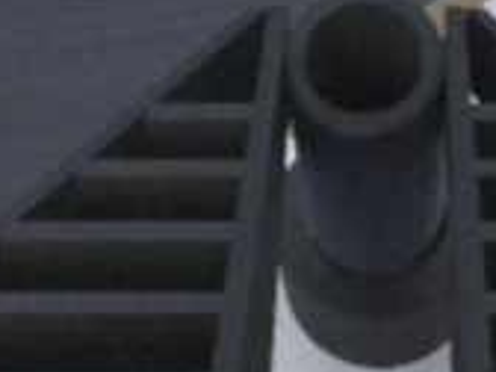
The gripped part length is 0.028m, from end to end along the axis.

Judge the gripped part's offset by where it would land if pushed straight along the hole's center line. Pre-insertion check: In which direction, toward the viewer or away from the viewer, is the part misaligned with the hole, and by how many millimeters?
Toward the viewer, 1.7 mm
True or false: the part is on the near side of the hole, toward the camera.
True
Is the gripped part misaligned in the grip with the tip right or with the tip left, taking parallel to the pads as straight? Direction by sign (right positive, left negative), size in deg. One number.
1
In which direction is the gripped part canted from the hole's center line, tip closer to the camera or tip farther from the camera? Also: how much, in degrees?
0 degrees
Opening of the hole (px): (377,214)
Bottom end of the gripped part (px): (374,203)
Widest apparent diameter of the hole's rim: 138 px
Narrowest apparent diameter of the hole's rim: 133 px
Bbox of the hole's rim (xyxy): [309, 149, 446, 283]
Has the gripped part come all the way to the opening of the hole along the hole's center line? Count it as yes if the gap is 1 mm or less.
No
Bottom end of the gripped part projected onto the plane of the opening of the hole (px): (376,232)
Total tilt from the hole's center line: 0 degrees
